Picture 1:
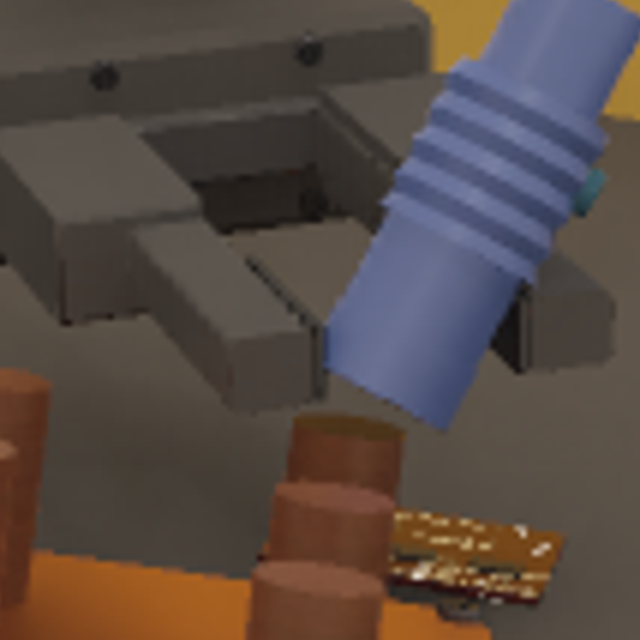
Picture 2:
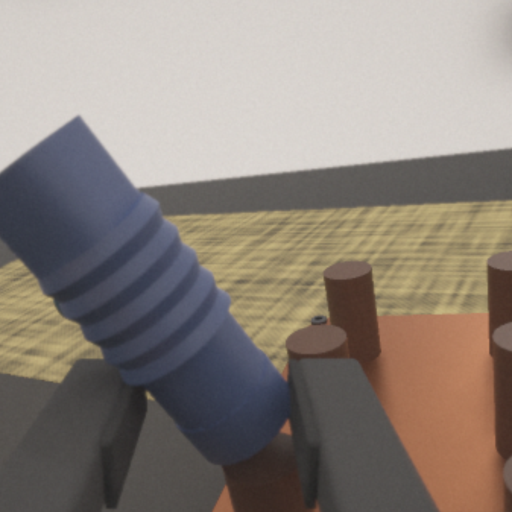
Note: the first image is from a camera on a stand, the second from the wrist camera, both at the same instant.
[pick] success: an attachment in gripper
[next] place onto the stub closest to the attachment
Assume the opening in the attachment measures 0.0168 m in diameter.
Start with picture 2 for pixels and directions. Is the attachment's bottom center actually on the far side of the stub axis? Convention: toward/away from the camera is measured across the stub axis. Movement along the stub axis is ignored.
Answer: Yes
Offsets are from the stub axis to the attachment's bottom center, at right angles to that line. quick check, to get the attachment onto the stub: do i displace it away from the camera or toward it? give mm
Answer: toward the camera, 4.8 mm
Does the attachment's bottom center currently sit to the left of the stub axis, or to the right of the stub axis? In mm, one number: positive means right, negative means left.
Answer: -1.3
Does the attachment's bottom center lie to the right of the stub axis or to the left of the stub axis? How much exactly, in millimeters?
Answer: Left, 1.3 mm
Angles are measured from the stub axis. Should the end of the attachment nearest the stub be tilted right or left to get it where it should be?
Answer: left
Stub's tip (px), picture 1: x=349, y=426
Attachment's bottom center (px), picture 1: x=376, y=396
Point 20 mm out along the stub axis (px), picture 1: x=367, y=286
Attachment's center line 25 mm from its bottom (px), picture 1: x=459, y=237
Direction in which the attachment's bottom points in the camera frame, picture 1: [-0.47, 0.88, 0.01]
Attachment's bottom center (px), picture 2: x=247, y=421
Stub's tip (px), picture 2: x=262, y=456
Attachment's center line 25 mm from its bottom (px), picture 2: x=171, y=330
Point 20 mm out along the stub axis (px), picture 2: x=242, y=368
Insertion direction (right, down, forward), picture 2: [0.20, 0.90, 0.39]
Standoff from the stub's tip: 5.5 mm
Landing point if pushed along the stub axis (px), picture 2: x=252, y=443
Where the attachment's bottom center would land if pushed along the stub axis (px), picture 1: x=371, y=434
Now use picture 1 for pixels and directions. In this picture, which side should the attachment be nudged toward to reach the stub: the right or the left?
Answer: It should be nudged toward the left.
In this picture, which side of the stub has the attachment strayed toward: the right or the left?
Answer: It has strayed toward the right.
